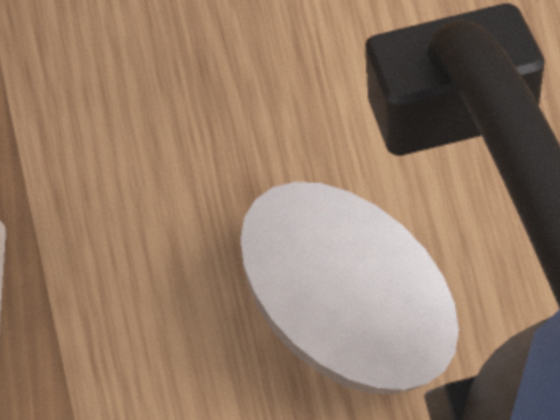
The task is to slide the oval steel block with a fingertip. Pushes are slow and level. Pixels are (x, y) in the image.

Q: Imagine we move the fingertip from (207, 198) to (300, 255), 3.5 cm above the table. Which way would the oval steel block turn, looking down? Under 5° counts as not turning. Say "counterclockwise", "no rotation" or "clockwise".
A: no rotation
